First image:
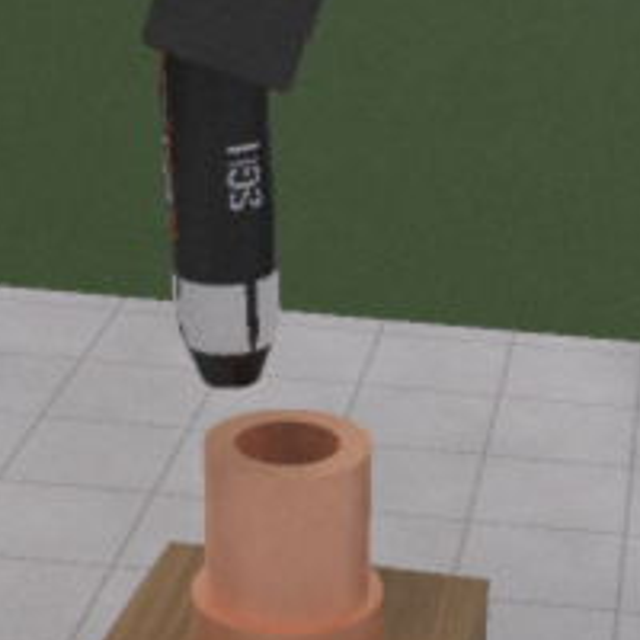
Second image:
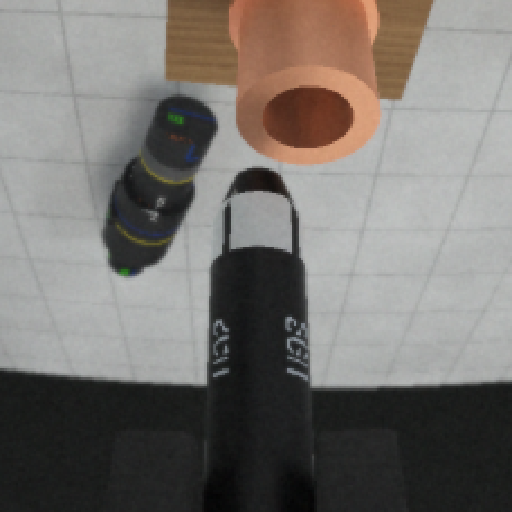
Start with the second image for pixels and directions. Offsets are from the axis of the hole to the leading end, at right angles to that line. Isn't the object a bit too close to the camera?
No

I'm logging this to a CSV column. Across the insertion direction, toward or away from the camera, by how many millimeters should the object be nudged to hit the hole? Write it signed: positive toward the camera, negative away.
8.6

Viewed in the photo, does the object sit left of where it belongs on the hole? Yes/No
Yes

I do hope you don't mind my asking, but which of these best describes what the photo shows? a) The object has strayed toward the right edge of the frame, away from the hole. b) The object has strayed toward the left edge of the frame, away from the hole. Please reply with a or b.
b

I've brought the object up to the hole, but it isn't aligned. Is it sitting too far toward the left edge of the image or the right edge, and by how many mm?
The left edge, 7.9 mm

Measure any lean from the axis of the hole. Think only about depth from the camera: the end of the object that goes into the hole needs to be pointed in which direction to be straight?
Away from the camera
